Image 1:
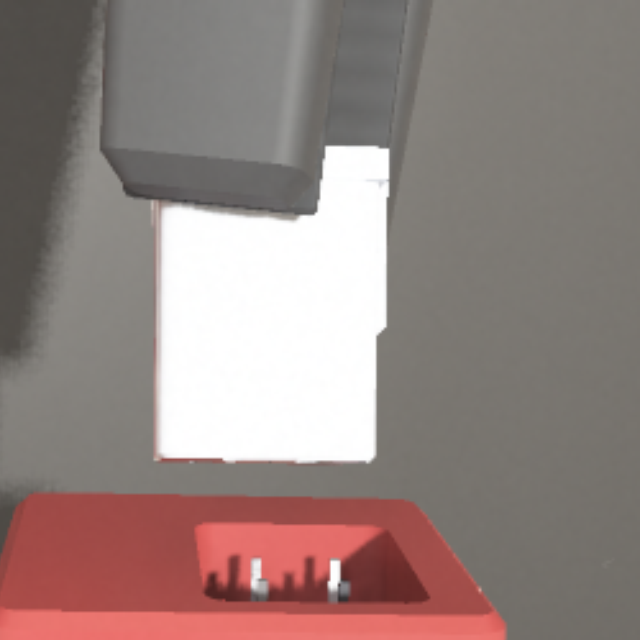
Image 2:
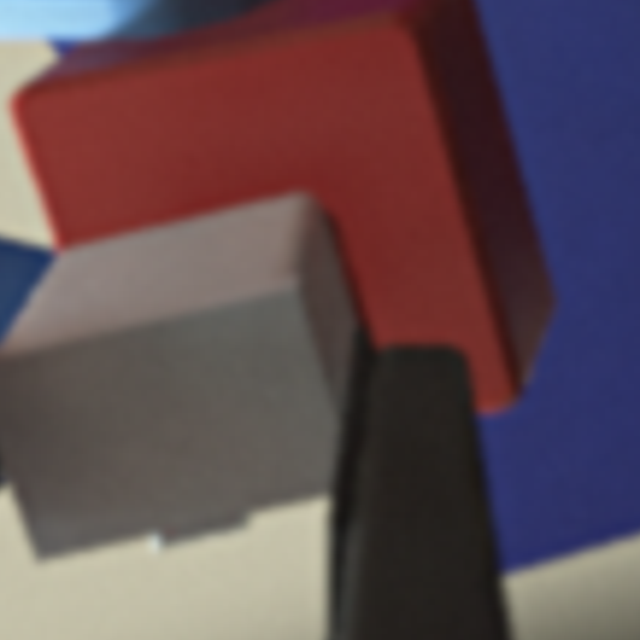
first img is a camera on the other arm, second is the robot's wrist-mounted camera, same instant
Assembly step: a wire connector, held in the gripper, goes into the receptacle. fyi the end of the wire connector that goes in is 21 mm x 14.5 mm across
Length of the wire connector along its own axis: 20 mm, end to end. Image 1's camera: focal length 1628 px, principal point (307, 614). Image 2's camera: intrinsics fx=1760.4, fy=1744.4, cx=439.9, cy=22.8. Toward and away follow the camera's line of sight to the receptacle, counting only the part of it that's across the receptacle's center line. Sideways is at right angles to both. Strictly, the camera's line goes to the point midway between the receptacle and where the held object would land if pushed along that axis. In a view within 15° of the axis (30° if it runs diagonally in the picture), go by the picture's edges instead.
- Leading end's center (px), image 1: (256, 461)
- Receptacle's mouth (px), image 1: (304, 560)
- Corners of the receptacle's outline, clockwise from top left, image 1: (193, 522), (386, 526), (434, 603), (205, 601)
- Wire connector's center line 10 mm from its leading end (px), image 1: (257, 321)
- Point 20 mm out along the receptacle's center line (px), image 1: (316, 280)
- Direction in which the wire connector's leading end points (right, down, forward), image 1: [-0.02, 1.00, 0.08]
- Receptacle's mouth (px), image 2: (235, 310)
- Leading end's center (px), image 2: (210, 305)
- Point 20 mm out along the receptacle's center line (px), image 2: (139, 436)
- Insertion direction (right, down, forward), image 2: [0.23, -0.29, 0.93]
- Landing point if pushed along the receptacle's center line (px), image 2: (240, 268)
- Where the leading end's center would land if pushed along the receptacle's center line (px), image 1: (252, 553)

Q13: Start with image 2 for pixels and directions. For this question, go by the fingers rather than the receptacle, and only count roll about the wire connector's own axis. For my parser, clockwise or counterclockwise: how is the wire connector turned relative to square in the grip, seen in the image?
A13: counterclockwise

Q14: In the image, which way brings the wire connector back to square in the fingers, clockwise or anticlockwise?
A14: clockwise

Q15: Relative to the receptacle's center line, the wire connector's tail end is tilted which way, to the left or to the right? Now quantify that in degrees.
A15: Right, 8 degrees

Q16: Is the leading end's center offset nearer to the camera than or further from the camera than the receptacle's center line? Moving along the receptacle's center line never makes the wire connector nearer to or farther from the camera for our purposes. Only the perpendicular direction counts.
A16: Nearer

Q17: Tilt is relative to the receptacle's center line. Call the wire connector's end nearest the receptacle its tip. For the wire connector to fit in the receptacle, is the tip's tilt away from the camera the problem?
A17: Yes

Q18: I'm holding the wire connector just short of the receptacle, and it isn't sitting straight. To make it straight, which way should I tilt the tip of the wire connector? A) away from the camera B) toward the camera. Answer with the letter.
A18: B

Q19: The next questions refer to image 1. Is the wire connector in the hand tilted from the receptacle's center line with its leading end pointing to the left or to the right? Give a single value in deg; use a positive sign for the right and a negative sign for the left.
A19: +1
